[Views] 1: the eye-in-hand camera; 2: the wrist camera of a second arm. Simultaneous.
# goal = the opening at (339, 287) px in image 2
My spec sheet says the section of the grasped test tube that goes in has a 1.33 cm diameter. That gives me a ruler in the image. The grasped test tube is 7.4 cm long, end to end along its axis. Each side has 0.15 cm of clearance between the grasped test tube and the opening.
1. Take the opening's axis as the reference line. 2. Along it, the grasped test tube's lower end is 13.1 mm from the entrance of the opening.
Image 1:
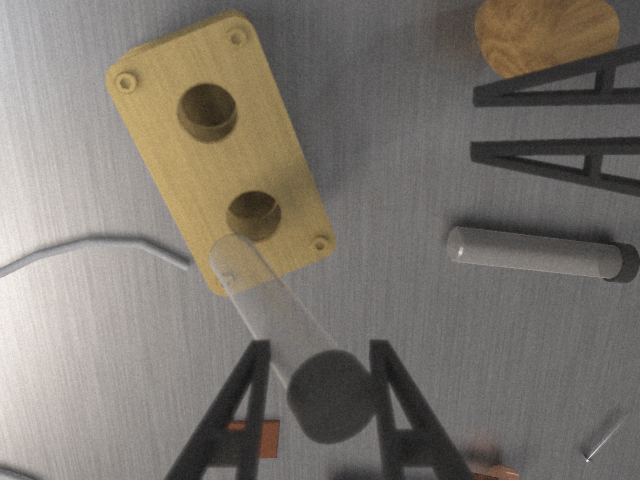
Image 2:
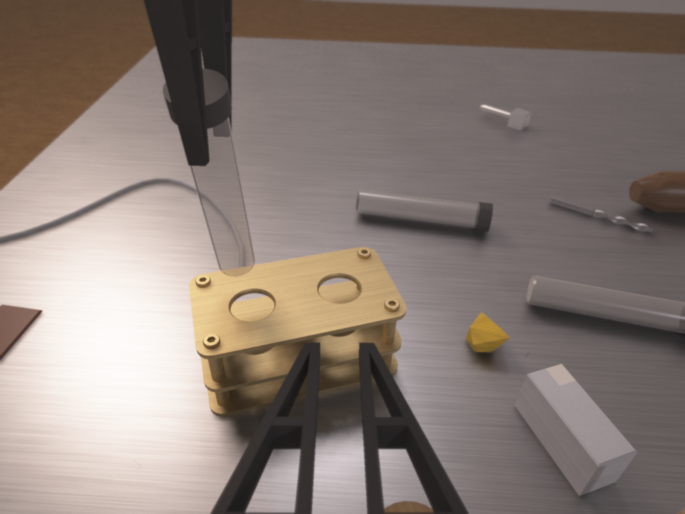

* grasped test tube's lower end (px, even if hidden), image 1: (231, 254)
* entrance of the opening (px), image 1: (208, 113)
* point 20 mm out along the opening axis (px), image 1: (207, 130)
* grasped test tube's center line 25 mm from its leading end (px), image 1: (258, 291)
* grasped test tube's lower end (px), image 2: (237, 263)
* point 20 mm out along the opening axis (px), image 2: (340, 247)
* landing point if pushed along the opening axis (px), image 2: (240, 289)
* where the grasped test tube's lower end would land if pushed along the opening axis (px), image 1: (230, 236)
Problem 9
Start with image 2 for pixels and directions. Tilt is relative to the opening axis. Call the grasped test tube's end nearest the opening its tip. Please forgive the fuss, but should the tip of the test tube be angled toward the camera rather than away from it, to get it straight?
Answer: Yes
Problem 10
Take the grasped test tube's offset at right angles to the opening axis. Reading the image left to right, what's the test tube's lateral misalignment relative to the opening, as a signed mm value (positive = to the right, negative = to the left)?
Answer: -37.7 mm
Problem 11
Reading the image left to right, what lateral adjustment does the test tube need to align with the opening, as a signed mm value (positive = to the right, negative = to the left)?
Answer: +37.7 mm
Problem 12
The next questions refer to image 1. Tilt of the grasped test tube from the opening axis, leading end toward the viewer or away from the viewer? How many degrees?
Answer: 2° away
